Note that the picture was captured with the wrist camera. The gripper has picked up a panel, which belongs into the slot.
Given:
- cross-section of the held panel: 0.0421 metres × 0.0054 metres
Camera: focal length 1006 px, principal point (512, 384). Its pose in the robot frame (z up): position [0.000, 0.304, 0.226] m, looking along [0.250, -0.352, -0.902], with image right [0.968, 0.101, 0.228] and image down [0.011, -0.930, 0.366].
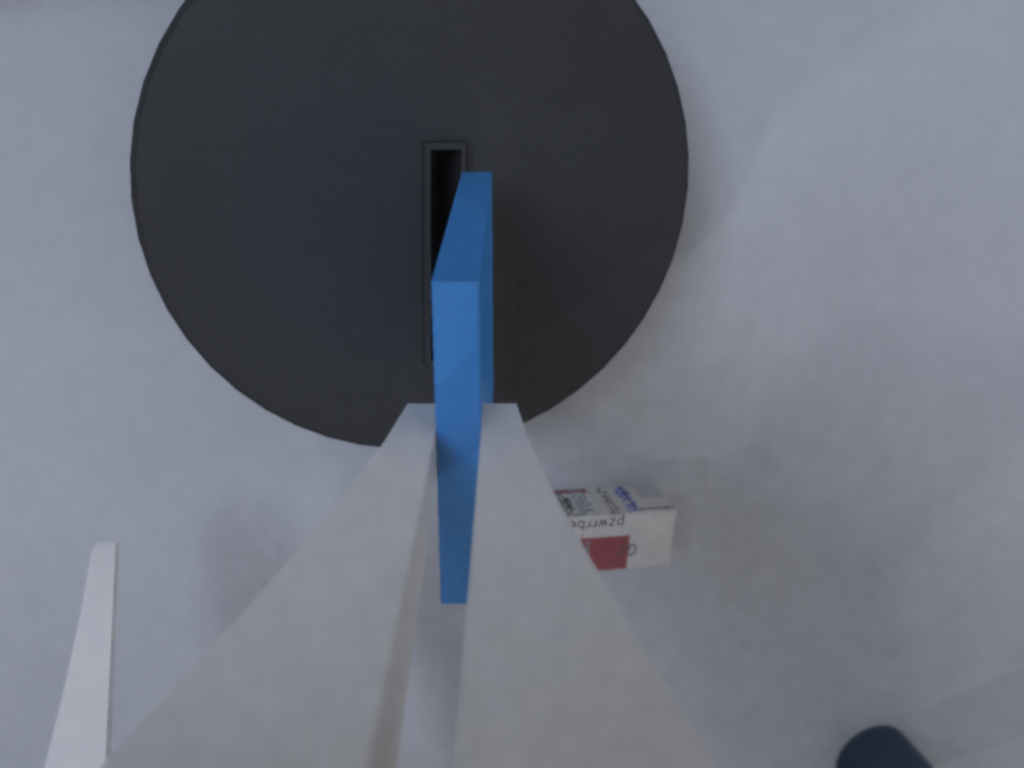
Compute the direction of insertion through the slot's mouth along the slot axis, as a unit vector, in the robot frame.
[0.00, 0.00, -1.00]

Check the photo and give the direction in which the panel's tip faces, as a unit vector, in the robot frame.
[0.23, 0.01, -0.97]
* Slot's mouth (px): (445, 259)

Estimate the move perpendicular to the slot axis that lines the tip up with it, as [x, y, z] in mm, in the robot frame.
[-4.4, 1.7, 0.0]
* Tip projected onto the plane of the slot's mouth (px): (466, 268)

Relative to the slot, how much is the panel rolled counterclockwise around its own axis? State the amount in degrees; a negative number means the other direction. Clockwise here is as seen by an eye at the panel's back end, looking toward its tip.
+2

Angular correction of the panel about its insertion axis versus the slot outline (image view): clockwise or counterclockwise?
clockwise
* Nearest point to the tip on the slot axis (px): (455, 274)
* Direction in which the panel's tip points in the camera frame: [0.00, -0.36, 0.93]

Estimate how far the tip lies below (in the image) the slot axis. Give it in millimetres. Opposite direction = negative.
+2.2

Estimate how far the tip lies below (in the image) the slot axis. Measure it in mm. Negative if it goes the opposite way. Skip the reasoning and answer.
+2.2
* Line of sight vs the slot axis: 18°
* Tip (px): (478, 284)
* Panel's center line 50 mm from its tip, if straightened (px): (547, 381)

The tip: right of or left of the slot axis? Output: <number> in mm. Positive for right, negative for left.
+4.2

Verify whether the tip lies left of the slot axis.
No

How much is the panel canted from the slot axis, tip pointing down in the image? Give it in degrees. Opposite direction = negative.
+1
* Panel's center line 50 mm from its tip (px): (467, 379)

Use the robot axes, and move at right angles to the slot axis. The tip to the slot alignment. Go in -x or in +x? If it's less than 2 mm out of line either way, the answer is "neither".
-x

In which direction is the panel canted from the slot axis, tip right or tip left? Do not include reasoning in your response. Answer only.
Right
